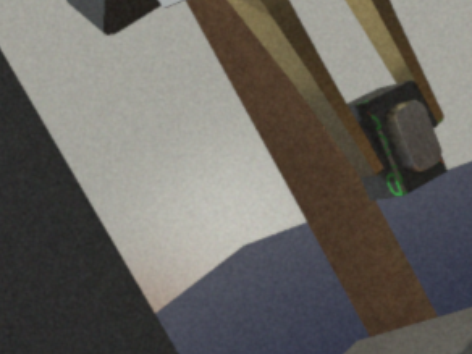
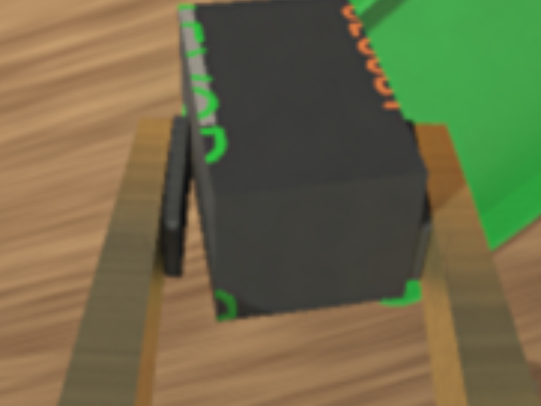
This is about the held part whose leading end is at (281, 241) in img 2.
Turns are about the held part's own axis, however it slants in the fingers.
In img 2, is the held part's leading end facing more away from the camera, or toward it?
Away
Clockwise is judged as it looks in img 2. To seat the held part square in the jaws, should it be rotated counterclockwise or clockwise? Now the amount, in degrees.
10 degrees clockwise
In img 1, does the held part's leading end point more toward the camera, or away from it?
Toward
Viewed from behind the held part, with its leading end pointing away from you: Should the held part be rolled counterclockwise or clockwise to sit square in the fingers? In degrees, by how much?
10 degrees clockwise
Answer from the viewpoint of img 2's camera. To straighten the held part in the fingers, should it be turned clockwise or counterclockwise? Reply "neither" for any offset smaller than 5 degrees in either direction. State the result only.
Clockwise
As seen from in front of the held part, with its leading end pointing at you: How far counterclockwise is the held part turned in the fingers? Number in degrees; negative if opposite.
-10
